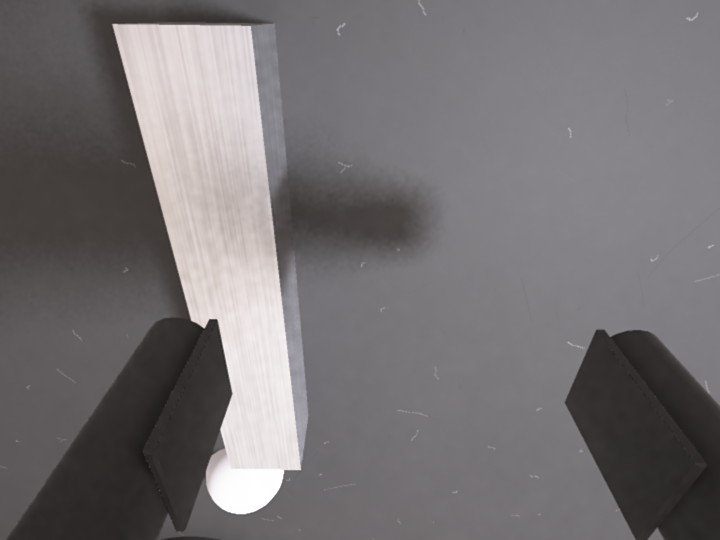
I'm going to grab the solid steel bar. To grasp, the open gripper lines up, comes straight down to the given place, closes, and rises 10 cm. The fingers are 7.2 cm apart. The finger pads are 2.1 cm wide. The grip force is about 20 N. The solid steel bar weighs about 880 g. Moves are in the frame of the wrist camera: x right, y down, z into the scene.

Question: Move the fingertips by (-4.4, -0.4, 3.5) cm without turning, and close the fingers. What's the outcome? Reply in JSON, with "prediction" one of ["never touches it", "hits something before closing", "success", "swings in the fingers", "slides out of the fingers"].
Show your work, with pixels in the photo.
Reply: Open fingertips: (113, 318) and (362, 325)
Their height above the table: 3.0 cm
Way in: clear.
Between the pads: nothing. They close 0.4 cm short of it.
Answer: {"prediction": "never touches it"}
